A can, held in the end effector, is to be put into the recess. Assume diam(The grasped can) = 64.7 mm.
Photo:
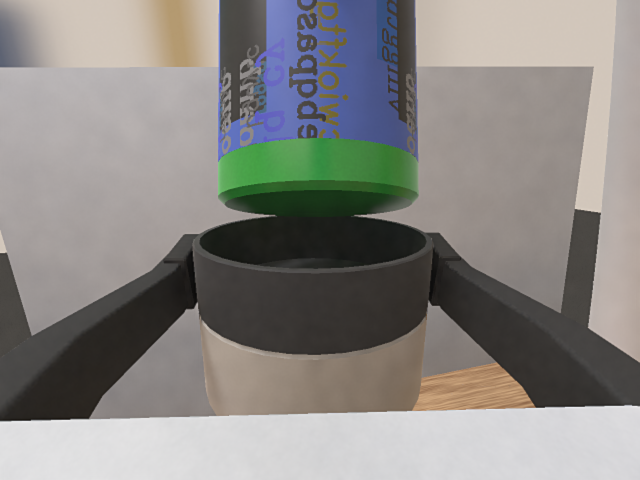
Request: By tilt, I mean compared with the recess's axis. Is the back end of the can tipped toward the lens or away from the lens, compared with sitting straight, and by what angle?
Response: Away from the lens, 16°
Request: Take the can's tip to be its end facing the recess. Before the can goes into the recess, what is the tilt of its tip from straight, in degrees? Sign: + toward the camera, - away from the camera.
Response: +16°
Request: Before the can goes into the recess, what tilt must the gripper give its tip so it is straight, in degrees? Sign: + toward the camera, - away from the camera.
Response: -16°
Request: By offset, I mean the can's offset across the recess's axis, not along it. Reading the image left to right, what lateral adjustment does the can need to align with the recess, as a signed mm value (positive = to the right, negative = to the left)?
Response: -1.6 mm
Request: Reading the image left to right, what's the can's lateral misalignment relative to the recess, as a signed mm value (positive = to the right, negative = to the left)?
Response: +1.6 mm
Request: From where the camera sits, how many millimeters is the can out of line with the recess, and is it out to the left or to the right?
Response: 1.6 mm, to the right
